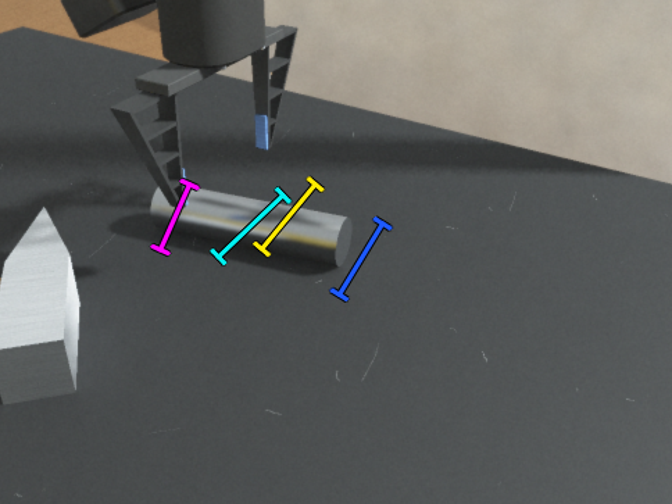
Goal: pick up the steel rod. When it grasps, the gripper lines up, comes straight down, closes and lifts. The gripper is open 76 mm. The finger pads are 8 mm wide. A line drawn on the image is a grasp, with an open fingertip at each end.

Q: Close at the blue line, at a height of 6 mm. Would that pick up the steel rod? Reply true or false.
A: false
